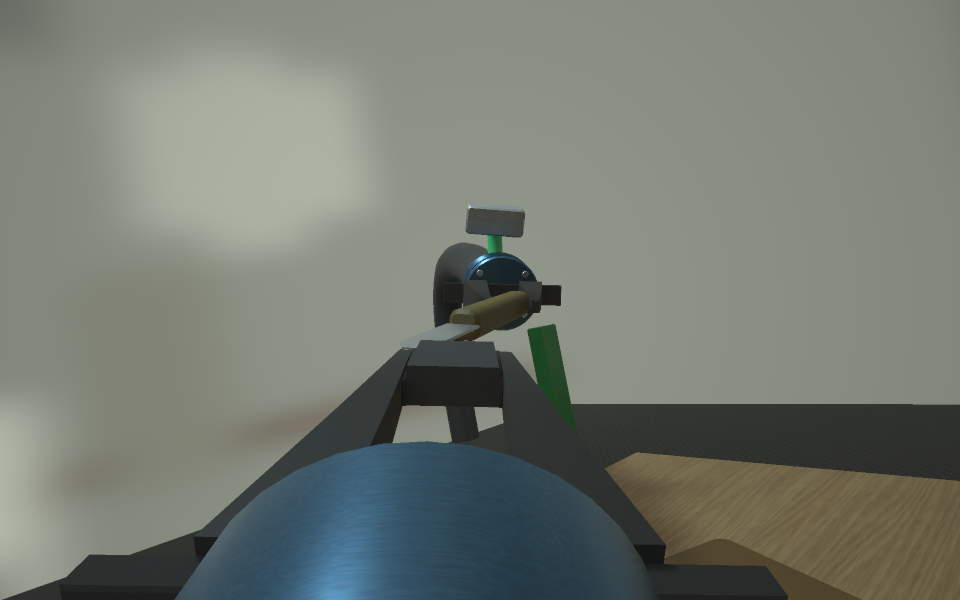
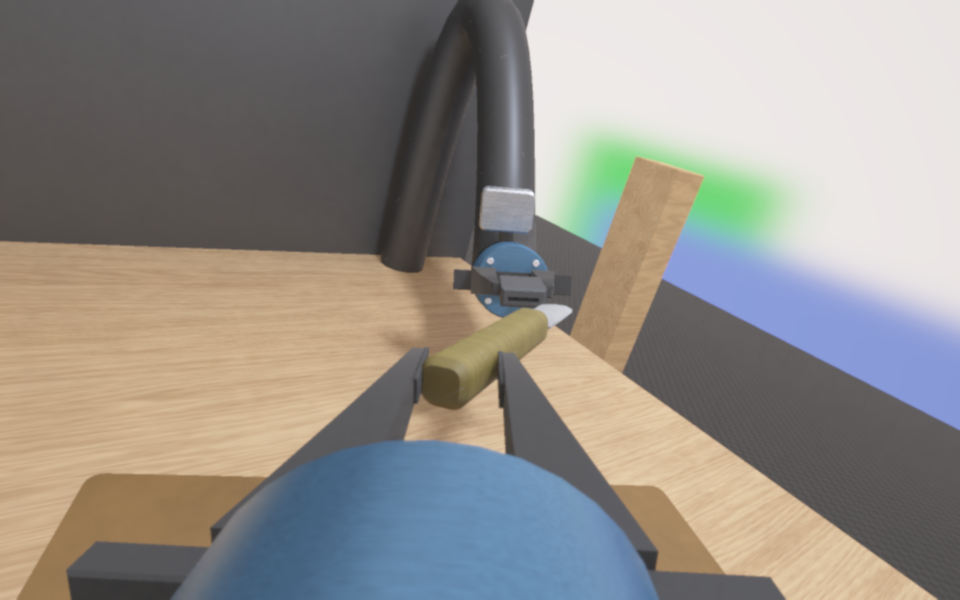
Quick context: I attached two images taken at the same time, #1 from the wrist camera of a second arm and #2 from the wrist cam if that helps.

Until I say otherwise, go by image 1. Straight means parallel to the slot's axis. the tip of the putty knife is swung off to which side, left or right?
left
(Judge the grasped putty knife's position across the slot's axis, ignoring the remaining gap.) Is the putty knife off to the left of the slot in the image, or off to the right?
It's off to the left.
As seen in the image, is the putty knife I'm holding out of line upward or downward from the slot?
upward
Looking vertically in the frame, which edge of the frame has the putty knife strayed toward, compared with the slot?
The top edge
